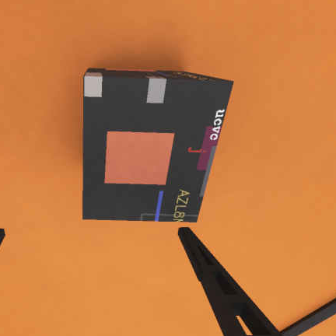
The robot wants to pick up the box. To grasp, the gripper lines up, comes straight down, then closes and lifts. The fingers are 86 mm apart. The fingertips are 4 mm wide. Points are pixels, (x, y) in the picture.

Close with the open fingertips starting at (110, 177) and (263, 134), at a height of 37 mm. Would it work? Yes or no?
No
